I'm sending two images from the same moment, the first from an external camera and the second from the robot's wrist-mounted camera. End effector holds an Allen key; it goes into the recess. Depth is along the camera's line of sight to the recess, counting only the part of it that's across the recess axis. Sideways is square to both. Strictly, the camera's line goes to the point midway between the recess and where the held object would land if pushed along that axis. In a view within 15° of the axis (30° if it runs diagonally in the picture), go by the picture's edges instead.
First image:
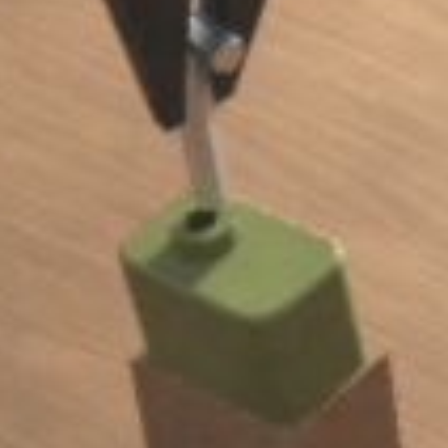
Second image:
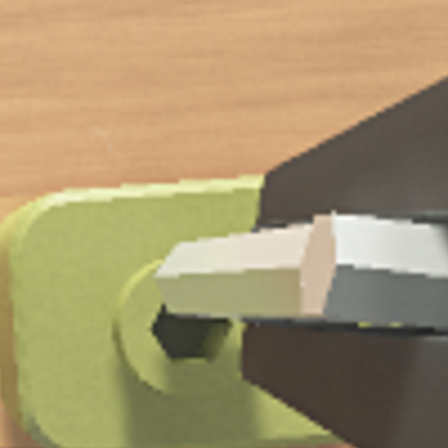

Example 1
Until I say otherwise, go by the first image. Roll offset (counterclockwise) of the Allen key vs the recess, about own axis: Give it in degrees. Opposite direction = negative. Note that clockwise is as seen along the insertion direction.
-11

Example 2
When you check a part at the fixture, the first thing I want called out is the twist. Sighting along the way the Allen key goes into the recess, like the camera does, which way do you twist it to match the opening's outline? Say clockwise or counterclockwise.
counterclockwise

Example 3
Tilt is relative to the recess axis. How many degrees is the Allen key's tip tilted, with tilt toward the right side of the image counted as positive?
-3°

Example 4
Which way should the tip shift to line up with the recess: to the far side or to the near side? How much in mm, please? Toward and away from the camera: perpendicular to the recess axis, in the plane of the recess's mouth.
Near side, 2.8 mm

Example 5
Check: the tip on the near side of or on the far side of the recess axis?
Far side

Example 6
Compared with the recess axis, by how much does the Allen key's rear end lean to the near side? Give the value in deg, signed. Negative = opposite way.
+3

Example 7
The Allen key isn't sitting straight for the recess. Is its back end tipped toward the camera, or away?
Toward
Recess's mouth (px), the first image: (200, 219)
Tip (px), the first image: (213, 199)
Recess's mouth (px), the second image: (191, 327)
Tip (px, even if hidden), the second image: (192, 281)
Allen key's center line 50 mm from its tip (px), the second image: (357, 272)
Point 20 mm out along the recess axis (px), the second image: (231, 332)
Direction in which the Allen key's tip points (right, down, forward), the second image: [-0.04, -0.03, 1.00]
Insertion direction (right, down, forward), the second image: [0.02, -0.04, 1.00]
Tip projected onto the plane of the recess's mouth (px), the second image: (188, 281)
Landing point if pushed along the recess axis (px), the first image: (215, 206)
